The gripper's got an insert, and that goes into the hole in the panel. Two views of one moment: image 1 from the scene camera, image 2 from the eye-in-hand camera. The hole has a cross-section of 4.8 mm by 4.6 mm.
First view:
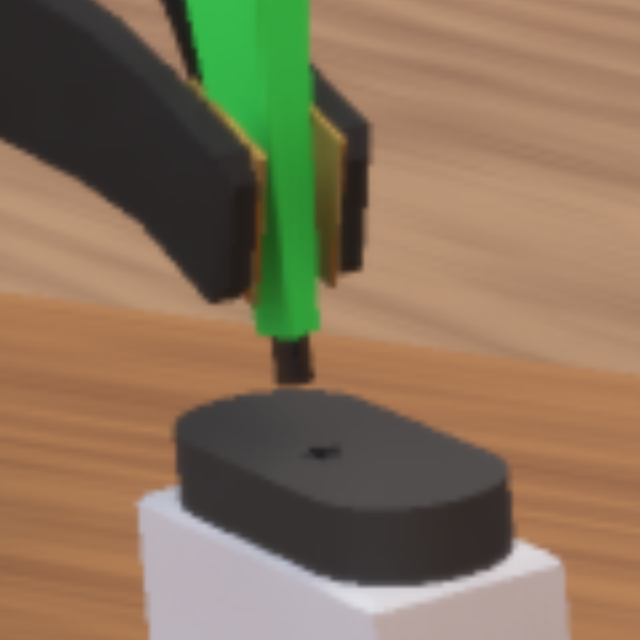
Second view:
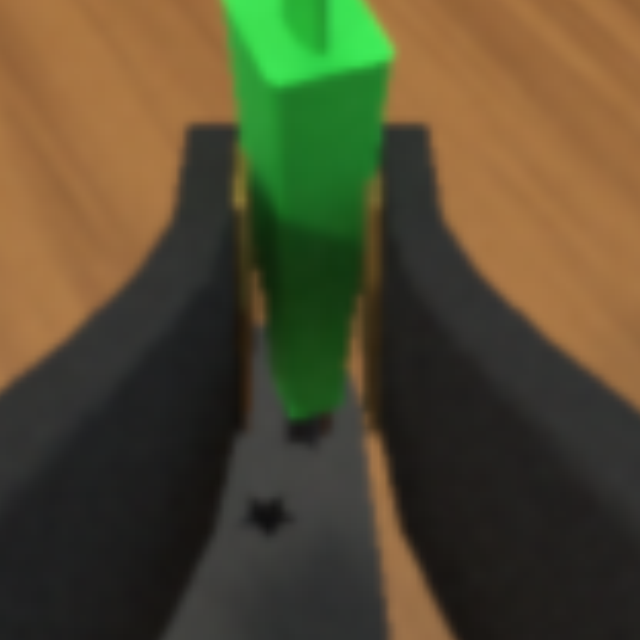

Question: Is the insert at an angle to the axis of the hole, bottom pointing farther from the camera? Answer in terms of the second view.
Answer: yes
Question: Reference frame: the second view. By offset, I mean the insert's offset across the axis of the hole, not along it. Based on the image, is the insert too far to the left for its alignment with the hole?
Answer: No
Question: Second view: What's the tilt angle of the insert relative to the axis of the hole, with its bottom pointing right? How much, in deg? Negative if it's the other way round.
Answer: -1
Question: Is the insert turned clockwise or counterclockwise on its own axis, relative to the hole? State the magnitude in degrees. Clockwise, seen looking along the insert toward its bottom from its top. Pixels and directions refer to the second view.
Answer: Unclear from this view: probably between 17° clockwise and 22° counterclockwise. I'd look again from closer, or from another side.
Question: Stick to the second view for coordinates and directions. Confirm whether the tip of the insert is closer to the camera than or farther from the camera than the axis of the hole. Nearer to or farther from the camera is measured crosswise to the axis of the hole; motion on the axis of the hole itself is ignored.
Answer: farther
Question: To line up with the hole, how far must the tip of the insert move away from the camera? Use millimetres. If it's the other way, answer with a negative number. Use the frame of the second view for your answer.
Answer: -1.3
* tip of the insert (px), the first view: (294,382)
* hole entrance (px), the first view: (323,452)
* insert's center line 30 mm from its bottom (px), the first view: (258,87)
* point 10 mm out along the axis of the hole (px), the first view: (315,355)
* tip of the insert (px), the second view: (306,432)
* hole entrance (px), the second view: (267,515)
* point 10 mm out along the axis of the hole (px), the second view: (264,430)
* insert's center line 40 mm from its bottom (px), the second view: (306,30)
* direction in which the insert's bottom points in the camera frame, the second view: [0.00, 0.77, 0.64]
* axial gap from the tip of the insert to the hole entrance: 8.2 mm
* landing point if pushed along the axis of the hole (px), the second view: (308,501)
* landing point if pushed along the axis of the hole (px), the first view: (301,462)
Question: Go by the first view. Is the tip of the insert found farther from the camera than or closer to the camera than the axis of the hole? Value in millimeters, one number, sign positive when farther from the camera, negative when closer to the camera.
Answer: -2.7
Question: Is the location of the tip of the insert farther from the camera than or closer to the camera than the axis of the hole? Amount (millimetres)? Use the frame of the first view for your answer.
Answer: closer, 2.7 mm
